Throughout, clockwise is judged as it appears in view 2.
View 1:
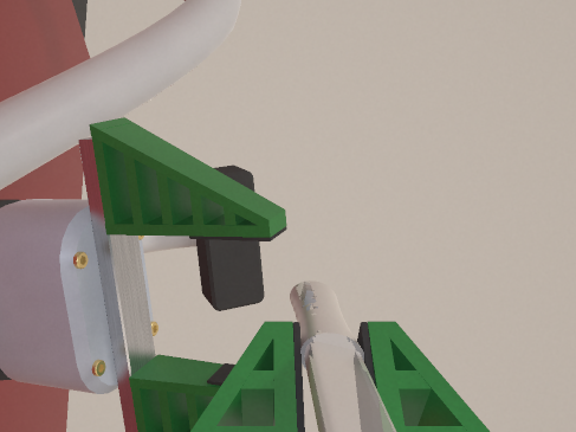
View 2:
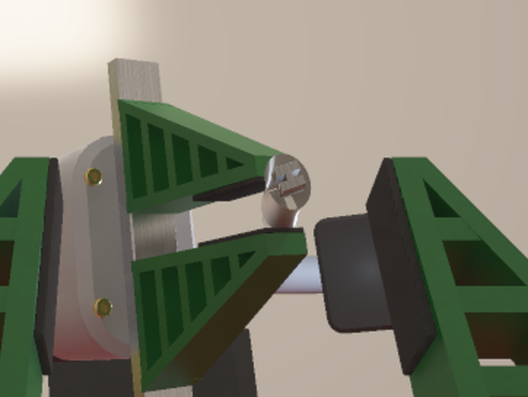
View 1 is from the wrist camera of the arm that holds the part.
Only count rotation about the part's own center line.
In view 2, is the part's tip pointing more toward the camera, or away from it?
Toward

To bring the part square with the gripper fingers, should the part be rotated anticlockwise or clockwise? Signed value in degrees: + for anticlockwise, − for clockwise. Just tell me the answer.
-13.2
